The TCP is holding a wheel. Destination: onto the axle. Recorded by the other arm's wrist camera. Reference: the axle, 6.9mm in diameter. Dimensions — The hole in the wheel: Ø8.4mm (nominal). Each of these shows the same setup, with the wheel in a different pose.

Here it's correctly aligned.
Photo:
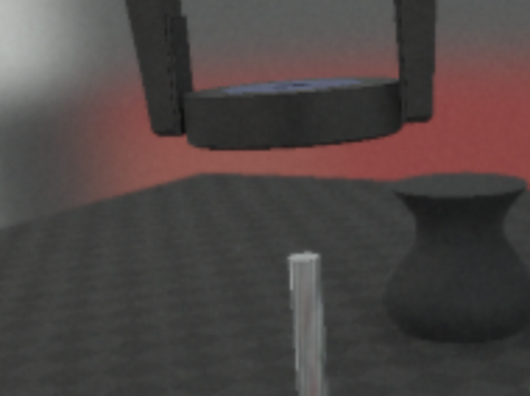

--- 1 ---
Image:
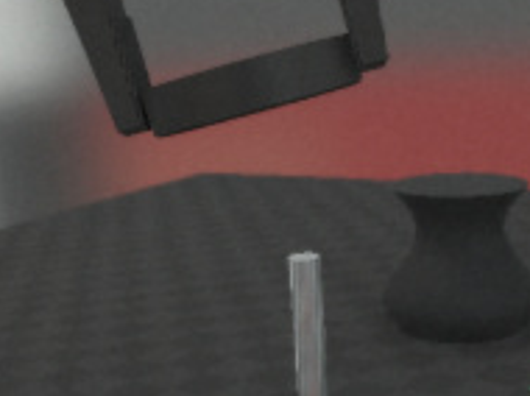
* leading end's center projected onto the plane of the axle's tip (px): (270, 257)
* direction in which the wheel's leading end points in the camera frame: [0.28, 0.92, 0.28]

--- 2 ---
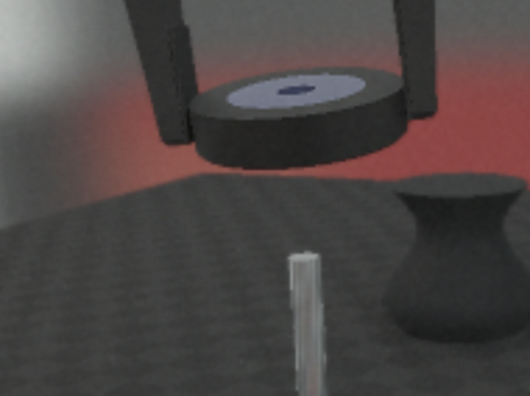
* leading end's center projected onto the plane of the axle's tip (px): (310, 253)
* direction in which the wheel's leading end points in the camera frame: [0.15, 0.87, 0.48]

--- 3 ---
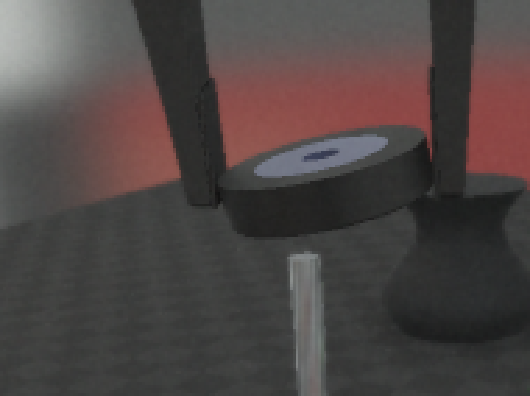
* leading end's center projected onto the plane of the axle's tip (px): (335, 252)
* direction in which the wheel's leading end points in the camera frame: [0.26, 0.89, 0.38]

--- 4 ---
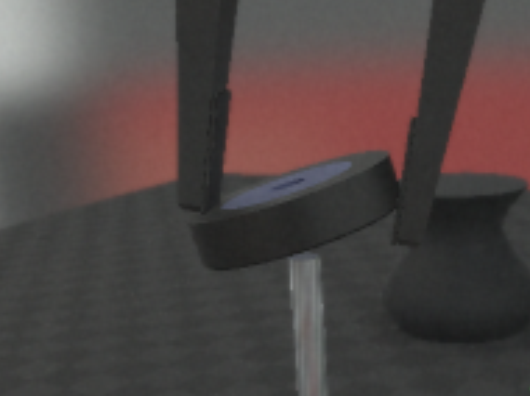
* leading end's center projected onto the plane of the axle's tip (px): (304, 257)
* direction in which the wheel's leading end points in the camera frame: [0.34, 0.90, 0.28]

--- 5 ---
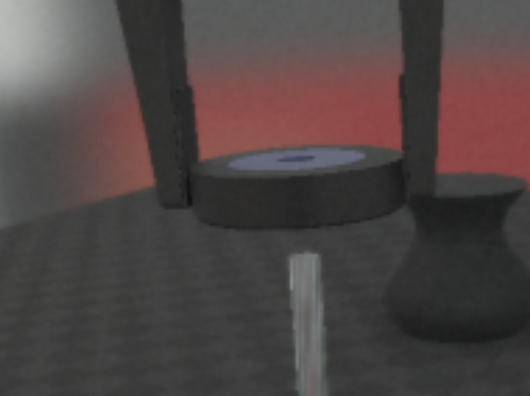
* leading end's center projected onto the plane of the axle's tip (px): (303, 256)
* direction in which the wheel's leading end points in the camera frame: [0.09, 0.93, 0.34]

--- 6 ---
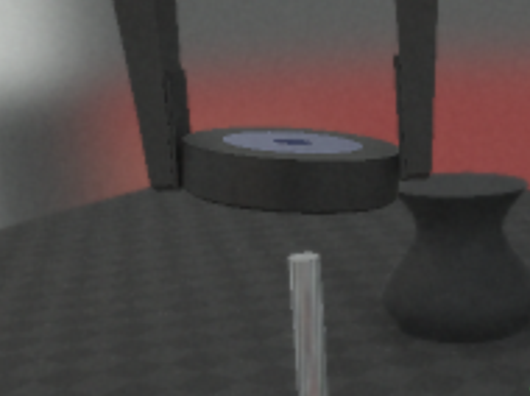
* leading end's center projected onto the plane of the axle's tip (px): (295, 258)
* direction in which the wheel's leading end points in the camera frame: [-0.03, 0.93, 0.38]

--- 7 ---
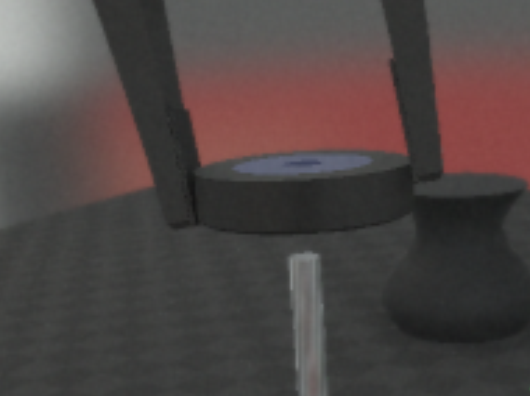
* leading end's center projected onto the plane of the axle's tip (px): (309, 260)
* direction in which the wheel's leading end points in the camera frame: [0.08, 0.94, 0.33]
